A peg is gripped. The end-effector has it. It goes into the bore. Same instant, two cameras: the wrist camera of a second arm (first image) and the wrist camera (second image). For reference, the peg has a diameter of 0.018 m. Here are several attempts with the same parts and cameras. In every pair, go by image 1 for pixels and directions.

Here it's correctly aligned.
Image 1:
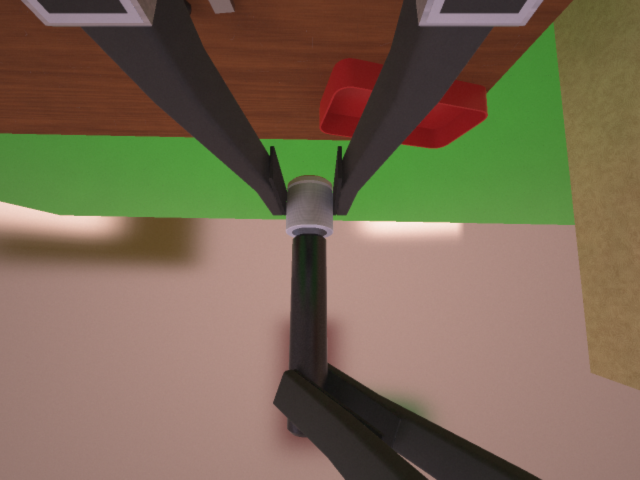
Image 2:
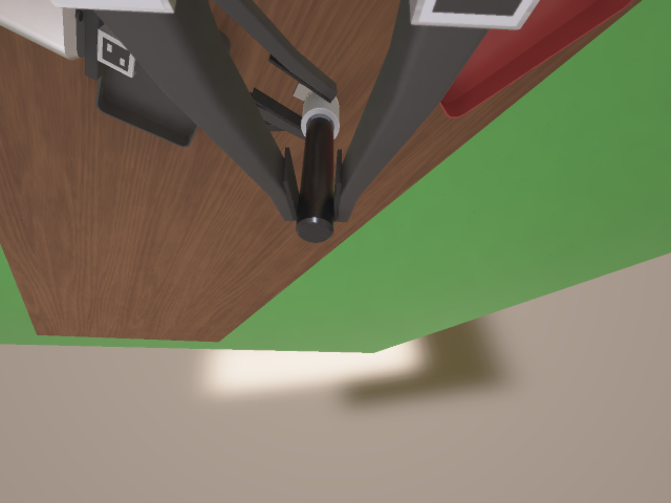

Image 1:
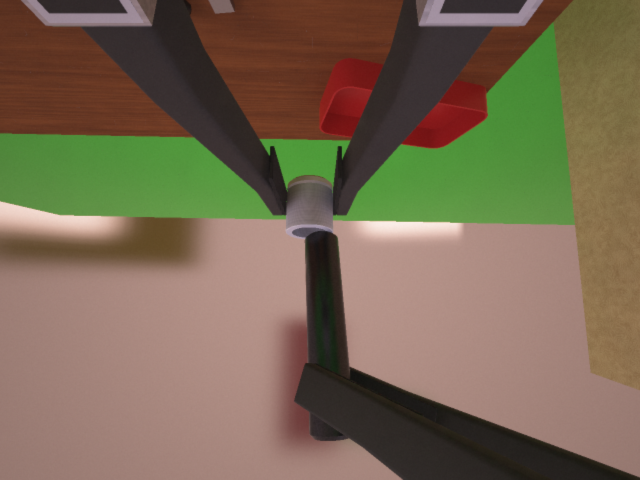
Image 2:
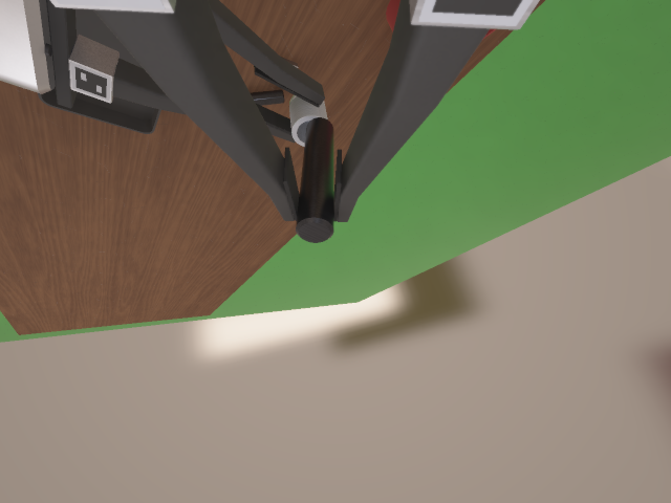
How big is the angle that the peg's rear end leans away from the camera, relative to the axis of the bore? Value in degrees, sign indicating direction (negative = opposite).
-11.7
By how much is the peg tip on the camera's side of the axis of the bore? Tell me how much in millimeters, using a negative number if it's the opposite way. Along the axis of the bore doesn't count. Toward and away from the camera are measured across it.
-2.9

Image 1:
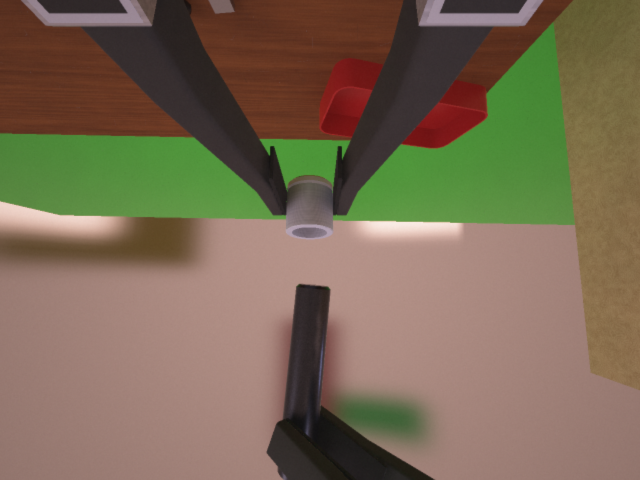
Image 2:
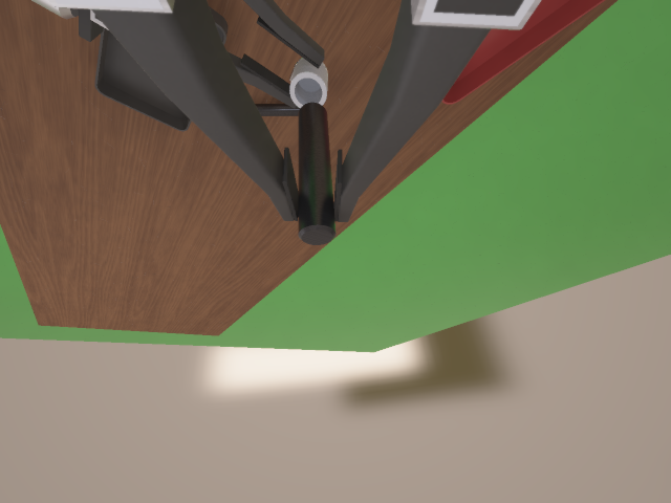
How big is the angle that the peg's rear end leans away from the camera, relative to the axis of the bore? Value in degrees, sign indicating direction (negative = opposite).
8.8
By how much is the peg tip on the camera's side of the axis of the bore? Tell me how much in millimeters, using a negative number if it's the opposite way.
-3.8
